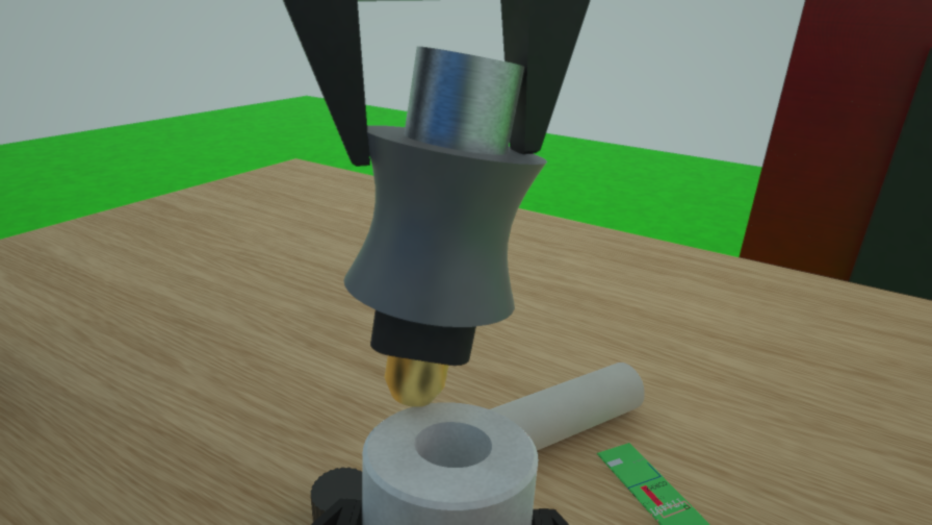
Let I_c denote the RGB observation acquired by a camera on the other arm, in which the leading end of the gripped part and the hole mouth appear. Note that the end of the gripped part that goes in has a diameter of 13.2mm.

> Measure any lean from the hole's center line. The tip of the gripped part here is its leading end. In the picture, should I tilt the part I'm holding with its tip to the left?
No
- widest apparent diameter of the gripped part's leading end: 43 px
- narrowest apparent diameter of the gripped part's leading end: 22 px
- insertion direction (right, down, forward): [-0.05, 0.95, 0.29]
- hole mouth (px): (453, 443)
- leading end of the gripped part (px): (412, 395)
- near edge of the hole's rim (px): (453, 467)
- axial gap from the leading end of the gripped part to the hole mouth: 1.6 mm

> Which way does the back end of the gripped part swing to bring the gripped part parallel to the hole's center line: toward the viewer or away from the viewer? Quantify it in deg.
away, 1°
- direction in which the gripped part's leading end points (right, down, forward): [-0.18, 0.94, 0.29]

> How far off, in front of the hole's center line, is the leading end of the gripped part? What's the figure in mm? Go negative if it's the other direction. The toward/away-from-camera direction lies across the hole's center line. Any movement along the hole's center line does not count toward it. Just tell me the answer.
-15.1

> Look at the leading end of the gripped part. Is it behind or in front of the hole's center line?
behind
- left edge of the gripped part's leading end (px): (391, 392)
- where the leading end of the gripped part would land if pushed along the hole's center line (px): (412, 401)
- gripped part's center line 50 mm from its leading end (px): (451, 167)
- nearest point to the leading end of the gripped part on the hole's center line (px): (453, 436)
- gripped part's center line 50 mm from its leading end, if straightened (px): (419, 163)
